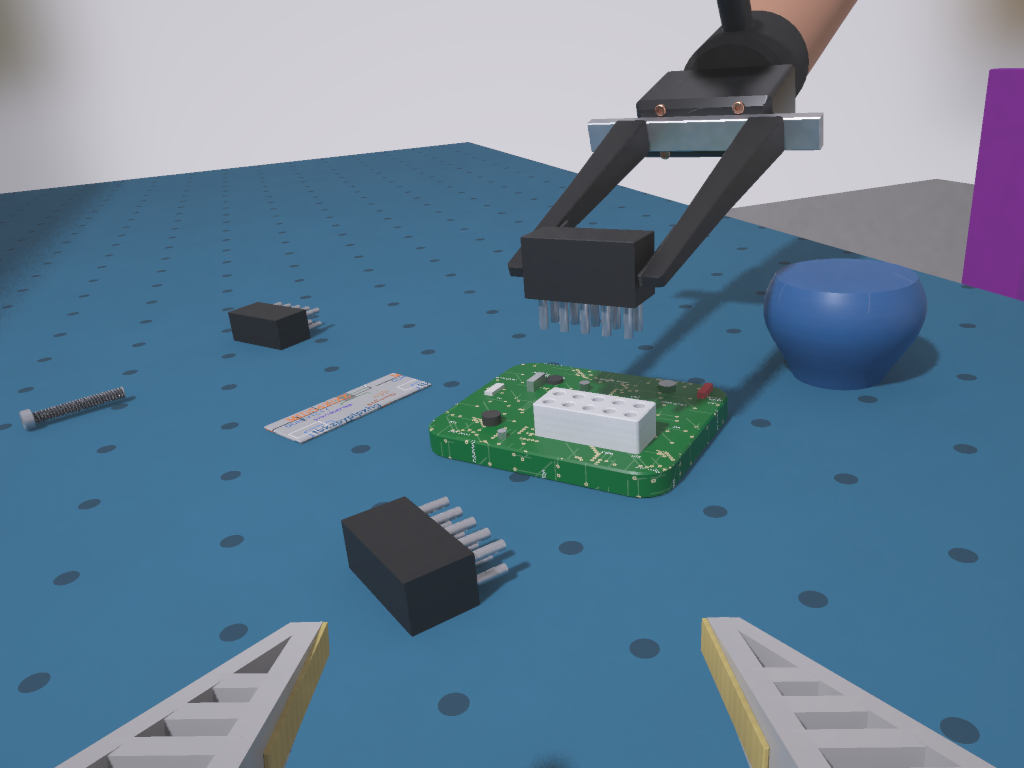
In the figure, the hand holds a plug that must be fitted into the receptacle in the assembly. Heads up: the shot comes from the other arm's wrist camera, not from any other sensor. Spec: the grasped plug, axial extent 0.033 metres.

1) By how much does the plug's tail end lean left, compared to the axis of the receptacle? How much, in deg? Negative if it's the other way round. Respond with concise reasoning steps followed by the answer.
Bottom at (590, 329)
30 mm back along its center line: (586, 243)
If it were straight, that would be at (587, 243)
The difference has a component of 0.1 px left
At about 3.02 px/mm, that's 0.1 / 3.02 = 0.0 mm
Its tail end leans asin(0.0 / 30) = 0° that way
So: 0

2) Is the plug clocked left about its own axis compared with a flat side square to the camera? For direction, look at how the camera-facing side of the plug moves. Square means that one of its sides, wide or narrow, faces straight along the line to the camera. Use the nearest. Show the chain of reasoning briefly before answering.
Across its bottom, its midline runs from (546, 324) to (637, 334)
Square to the camera, that would run from (540, 331) to (641, 326)
So it's rolled about 26° left
So: Yes

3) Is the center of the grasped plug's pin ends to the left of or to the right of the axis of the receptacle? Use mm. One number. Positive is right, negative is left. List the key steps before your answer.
Bottom at (590, 329), receptacle at (593, 402)
Gap along the axis ≈ 27.8 mm
Pushed straight in, it lands at (593, 402)
Its miss has a component of 0.1 px right
Scale that way ≈ 2.8 px/mm
Offset = 0.1 / 2.8 = 0.0 mm
So: 0.0

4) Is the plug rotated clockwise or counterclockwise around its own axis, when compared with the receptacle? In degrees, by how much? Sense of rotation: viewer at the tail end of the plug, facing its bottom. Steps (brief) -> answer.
Across its bottom, its midline runs from (546, 324) to (637, 334)
Matched to the receptacle, that would run from (546, 324) to (637, 334)
So it's rolled about 0°
So: 0°

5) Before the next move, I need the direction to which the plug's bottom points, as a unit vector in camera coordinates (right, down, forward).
[0.08, 0.92, 0.37]

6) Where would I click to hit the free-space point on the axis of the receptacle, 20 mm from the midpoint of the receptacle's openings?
(591, 350)
